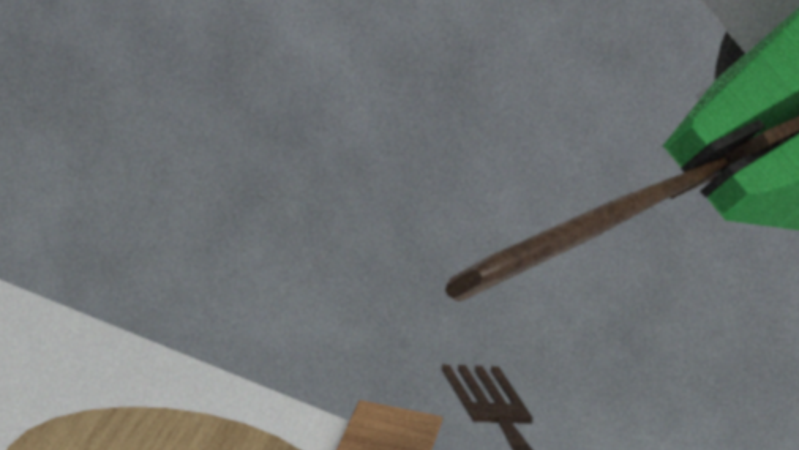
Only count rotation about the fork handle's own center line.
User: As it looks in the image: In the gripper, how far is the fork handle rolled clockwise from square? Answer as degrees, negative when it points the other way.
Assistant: 10

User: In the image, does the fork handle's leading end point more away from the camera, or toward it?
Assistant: Toward

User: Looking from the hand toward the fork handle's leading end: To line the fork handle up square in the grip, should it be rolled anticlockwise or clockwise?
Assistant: Clockwise
